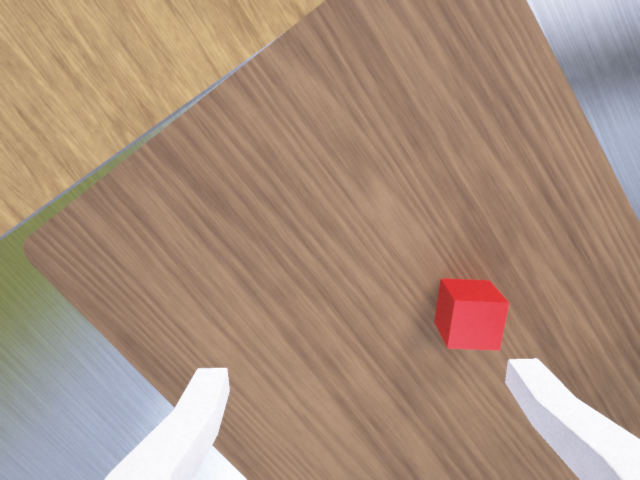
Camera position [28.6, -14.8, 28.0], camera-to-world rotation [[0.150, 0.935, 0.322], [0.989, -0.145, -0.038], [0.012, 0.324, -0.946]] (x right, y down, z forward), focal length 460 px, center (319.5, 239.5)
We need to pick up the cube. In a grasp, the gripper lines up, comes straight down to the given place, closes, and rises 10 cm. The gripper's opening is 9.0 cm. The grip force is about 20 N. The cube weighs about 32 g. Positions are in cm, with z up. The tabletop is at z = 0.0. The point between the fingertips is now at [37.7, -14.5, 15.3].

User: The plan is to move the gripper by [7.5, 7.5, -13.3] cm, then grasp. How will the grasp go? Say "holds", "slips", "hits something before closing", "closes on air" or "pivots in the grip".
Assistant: holds

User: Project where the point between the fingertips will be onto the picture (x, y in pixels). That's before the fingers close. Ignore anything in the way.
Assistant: [474, 333]

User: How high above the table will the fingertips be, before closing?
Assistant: 2.0 cm

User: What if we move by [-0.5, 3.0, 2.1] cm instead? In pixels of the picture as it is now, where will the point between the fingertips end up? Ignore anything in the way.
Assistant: [480, 391]

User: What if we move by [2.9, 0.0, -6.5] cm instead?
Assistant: [359, 345]

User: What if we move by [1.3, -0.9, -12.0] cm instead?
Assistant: [332, 272]

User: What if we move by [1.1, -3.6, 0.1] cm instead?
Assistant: [263, 418]
